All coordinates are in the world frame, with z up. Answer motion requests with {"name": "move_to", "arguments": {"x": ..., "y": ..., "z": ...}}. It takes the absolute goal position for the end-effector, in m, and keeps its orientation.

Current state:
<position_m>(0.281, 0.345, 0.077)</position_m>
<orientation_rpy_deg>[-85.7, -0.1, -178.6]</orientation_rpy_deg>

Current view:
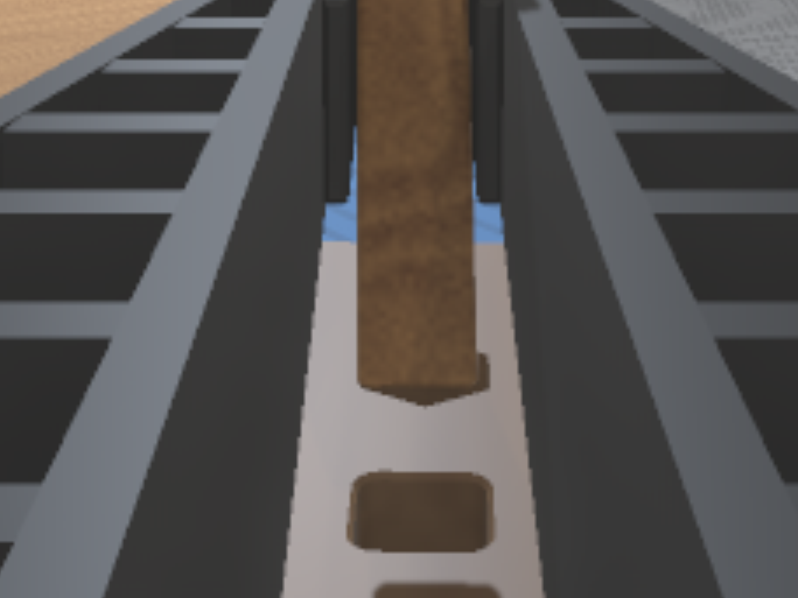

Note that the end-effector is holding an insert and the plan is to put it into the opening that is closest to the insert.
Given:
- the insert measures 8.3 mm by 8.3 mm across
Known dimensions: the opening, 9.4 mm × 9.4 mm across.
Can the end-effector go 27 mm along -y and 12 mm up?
{"name": "move_to", "arguments": {"x": 0.281, "y": 0.318, "z": 0.089}}
